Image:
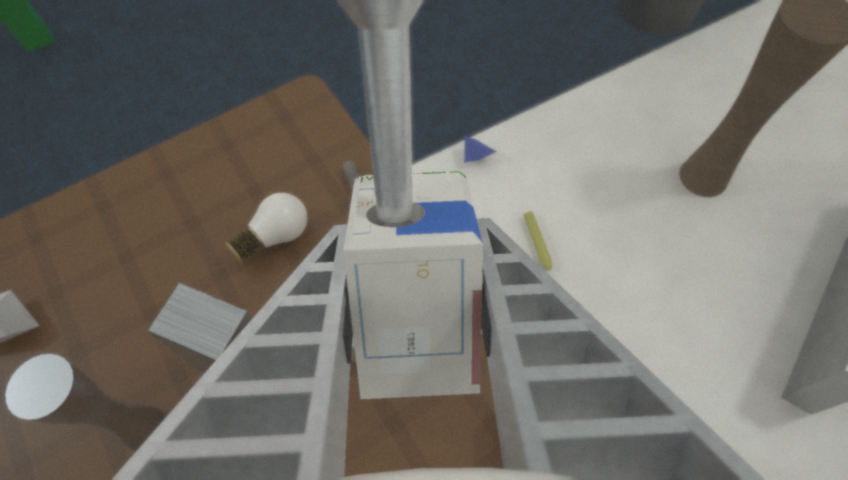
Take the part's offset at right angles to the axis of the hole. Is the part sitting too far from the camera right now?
No
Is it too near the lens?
Yes
